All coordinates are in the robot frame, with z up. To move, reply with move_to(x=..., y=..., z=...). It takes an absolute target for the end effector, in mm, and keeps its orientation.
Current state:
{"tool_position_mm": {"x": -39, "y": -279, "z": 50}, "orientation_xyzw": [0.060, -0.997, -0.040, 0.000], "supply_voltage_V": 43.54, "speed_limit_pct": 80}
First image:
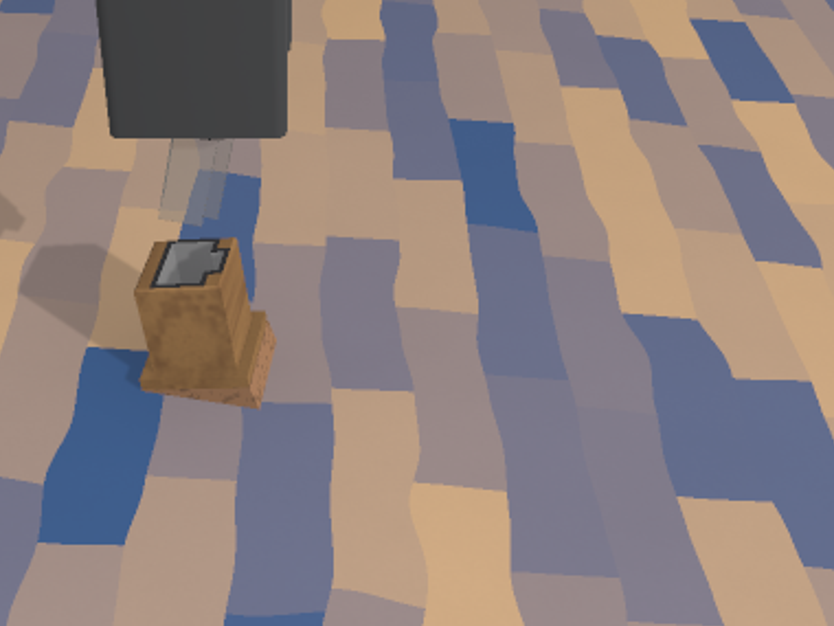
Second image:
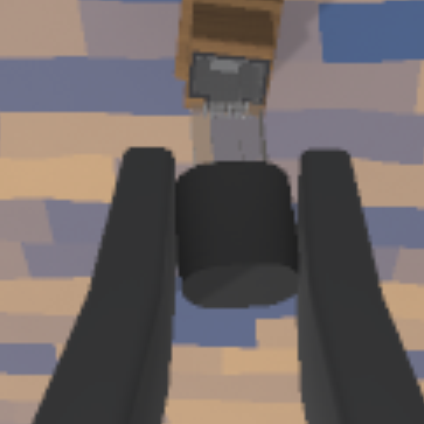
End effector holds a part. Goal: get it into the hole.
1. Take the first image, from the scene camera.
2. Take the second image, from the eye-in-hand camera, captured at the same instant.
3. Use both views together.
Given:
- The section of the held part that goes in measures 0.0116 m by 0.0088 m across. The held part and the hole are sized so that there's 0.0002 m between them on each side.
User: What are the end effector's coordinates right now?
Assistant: {"x": -39, "y": -279, "z": 50}

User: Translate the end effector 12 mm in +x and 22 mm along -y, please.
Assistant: move_to(x=-27, y=-301, z=50)
